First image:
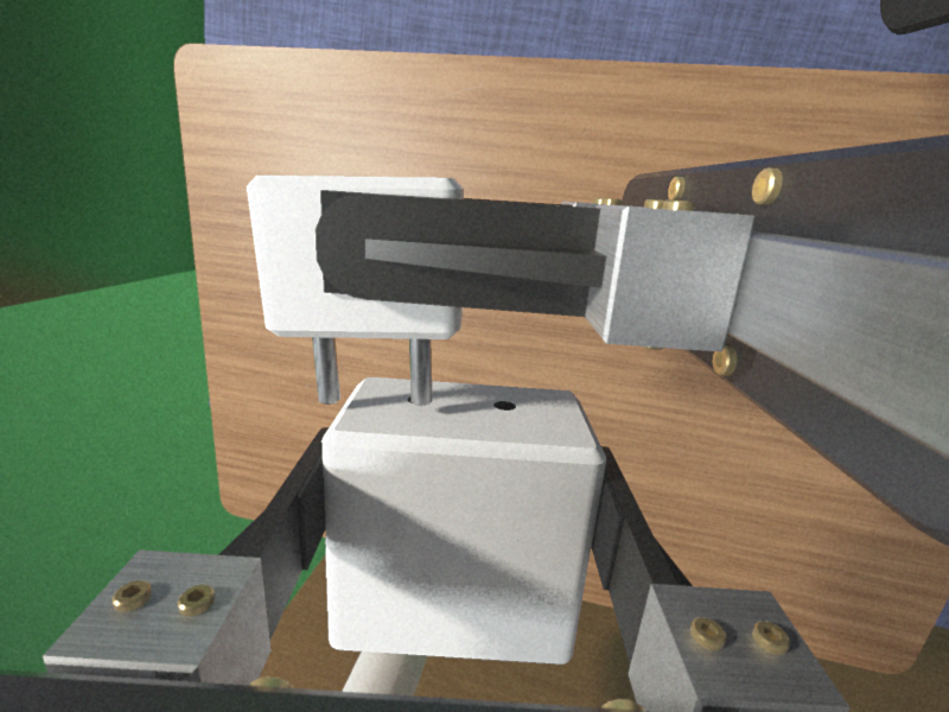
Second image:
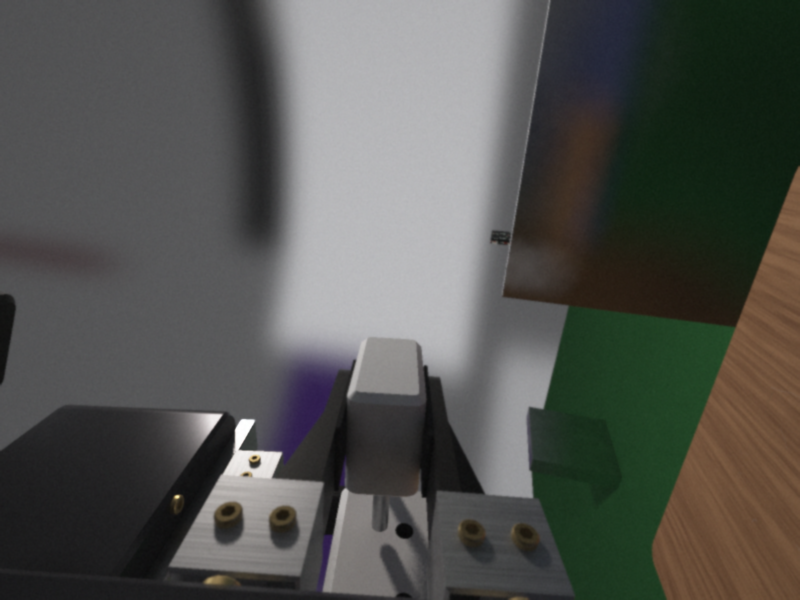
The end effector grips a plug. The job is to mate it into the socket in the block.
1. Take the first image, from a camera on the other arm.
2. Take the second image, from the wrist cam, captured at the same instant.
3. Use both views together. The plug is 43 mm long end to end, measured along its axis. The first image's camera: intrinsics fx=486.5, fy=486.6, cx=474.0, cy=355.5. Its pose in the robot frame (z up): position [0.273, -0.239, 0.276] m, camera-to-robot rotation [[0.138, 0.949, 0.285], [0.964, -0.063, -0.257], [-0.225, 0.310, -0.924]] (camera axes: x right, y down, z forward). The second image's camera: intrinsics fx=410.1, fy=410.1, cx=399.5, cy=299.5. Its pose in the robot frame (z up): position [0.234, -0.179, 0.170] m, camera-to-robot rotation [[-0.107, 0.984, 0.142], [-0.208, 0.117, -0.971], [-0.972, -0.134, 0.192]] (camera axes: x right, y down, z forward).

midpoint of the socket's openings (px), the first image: (461, 402)
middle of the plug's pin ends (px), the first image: (375, 401)
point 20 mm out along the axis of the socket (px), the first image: (467, 314)
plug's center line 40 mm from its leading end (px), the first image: (363, 197)
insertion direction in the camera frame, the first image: [-0.07, 0.95, 0.32]
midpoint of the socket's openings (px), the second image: (404, 564)
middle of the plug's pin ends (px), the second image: (381, 499)
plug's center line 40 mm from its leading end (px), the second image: (389, 373)
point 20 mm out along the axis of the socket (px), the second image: (411, 502)
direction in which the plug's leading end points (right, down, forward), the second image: [-0.06, 0.96, 0.29]
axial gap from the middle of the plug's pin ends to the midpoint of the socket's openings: 1.9 mm
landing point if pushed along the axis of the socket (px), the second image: (381, 504)
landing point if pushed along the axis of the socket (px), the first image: (375, 410)

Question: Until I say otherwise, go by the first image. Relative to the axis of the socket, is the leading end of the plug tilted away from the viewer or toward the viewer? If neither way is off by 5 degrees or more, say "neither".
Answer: neither

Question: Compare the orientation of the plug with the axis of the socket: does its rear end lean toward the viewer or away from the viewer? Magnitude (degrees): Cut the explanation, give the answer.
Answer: toward, 1 degree

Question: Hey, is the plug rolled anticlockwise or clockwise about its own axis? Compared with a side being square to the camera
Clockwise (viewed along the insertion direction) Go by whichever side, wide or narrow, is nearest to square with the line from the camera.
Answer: clockwise

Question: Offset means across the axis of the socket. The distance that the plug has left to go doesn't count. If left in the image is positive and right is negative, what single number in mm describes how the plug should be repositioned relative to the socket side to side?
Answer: -18.2 mm

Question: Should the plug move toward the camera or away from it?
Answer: away

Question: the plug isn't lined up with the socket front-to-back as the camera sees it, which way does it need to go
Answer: back, away from the camera

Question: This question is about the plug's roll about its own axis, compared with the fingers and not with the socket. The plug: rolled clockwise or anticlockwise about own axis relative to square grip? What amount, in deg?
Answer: 0 degrees
